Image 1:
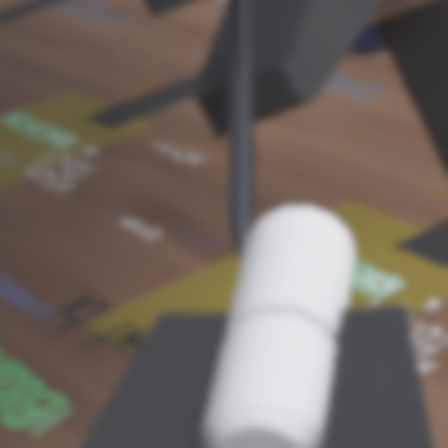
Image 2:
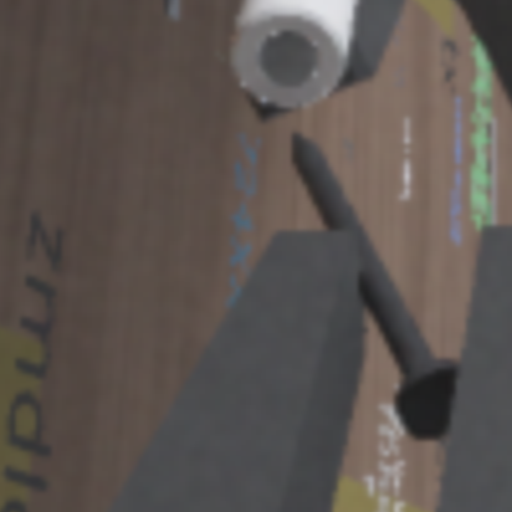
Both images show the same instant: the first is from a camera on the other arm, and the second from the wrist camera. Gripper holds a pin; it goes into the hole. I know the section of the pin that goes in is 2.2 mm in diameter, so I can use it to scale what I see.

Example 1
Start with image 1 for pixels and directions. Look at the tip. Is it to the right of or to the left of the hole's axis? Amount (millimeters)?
4.3 mm left
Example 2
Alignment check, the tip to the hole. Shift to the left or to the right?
Right
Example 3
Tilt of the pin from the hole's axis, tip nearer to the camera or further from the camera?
Further
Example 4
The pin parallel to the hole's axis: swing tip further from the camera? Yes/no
No
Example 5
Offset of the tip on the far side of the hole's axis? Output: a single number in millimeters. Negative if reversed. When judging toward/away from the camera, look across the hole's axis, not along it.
2.9
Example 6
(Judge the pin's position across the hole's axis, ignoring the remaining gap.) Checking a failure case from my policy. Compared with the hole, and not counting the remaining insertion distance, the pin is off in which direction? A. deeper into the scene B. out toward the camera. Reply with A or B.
A
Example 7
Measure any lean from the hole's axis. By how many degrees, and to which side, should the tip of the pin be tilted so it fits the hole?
11° to the left
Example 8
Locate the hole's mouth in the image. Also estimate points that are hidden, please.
[300, 249]
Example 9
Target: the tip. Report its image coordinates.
[241, 258]
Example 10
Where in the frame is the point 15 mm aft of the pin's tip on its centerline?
[241, 114]
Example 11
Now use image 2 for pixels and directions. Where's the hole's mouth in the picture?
[287, 60]
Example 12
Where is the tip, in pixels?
[294, 133]
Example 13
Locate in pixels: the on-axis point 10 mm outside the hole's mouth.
[272, 133]
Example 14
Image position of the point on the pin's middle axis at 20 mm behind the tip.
[371, 278]
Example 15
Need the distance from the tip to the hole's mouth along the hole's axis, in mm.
1.5
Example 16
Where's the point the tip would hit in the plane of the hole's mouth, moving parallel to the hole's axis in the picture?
[296, 122]
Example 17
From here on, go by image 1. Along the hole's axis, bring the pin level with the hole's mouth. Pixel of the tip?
[239, 270]
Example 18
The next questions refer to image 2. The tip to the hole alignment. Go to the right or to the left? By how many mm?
1.5 mm left
